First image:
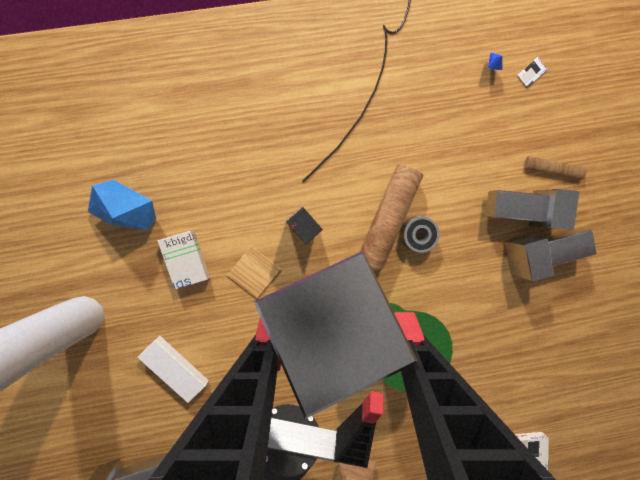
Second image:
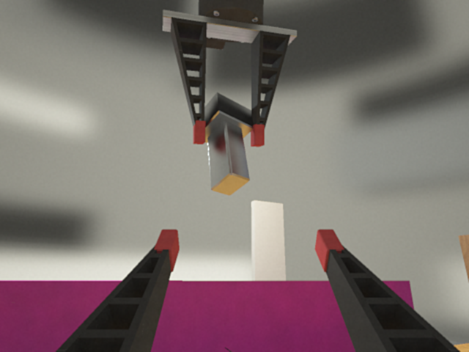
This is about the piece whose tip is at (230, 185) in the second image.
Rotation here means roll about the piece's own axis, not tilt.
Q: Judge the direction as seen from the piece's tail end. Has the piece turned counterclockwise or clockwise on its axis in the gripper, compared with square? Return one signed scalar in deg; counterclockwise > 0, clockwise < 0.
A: 25
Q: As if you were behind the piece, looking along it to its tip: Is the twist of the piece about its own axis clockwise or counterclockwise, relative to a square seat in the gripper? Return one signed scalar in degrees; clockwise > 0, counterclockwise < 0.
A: -25
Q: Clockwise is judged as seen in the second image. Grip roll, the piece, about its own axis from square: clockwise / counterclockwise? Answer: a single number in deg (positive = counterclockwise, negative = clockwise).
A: -25
